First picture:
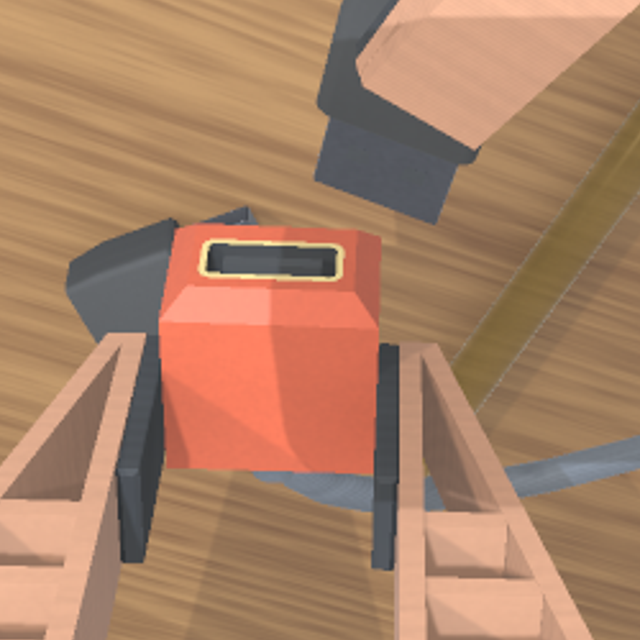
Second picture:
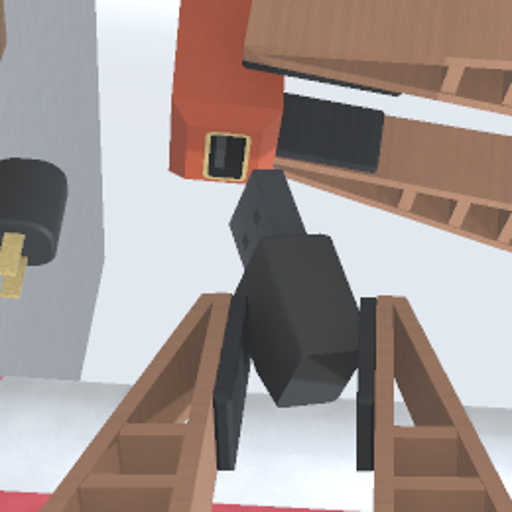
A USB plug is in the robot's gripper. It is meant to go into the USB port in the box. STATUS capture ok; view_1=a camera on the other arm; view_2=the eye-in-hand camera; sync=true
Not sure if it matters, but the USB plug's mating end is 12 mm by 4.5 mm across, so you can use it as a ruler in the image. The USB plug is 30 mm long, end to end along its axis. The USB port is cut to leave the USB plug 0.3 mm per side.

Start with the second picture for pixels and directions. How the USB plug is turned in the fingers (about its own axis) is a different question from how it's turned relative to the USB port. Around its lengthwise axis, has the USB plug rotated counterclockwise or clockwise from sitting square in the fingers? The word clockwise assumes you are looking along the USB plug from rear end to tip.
clockwise

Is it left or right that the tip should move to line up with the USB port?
left

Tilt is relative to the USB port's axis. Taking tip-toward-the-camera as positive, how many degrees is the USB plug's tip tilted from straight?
-10 degrees

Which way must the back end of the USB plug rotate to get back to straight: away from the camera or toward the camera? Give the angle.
Away from the camera, 10°

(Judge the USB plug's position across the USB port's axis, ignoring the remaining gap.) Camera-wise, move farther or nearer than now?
Farther

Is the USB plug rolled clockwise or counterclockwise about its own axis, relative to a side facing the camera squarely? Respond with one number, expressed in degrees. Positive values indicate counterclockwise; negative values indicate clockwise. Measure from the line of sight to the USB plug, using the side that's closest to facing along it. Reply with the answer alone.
-29

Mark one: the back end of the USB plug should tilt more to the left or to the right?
left

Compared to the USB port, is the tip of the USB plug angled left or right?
Left.

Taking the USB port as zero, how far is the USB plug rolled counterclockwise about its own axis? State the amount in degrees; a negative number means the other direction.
-14

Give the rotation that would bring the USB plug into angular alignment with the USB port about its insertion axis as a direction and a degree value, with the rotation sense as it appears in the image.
anticlockwise 14 deg
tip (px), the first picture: (380, 187)
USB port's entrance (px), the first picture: (272, 260)
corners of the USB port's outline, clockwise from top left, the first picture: (209, 243), (337, 247), (335, 277), (204, 273)
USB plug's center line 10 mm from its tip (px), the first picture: (403, 116)
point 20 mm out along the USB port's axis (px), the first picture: (270, 79)
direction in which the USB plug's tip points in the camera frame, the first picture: [-0.24, 0.54, 0.81]
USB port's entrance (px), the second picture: (226, 157)
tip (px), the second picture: (254, 196)
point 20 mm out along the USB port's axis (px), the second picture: (218, 281)
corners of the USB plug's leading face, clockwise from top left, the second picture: (252, 167), (283, 167), (257, 222), (227, 224)
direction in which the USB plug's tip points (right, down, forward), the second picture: [-0.35, -0.81, 0.48]
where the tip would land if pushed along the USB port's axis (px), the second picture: (259, 124)
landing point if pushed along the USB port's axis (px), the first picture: (376, 288)
